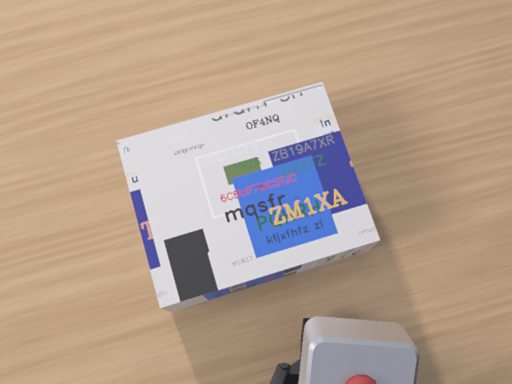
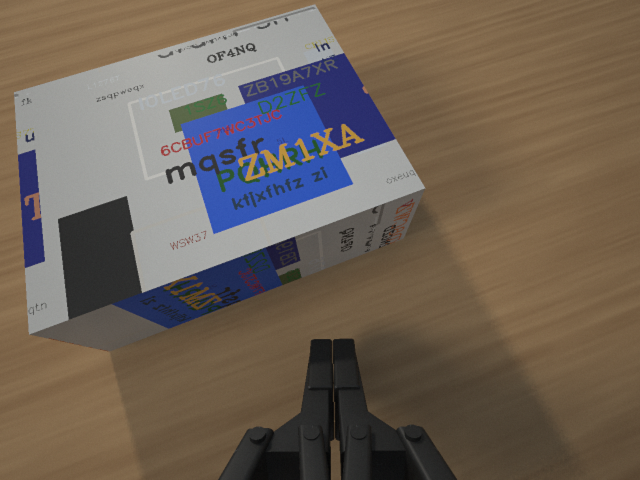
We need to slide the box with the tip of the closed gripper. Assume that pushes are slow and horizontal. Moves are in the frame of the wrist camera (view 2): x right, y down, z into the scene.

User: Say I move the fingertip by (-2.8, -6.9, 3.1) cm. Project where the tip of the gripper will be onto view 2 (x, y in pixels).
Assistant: (274, 202)

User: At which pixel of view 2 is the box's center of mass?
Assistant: (217, 168)

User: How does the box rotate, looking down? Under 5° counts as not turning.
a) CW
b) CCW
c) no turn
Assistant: b
